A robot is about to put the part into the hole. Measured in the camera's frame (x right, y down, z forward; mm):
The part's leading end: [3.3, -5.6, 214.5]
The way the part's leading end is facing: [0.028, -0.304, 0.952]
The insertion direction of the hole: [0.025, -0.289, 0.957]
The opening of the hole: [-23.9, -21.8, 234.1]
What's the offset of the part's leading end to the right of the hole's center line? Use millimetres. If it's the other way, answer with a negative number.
27.7

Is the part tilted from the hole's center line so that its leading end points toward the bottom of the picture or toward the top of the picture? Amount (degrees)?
Up, 1 degree

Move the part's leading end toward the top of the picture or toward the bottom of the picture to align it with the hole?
Up
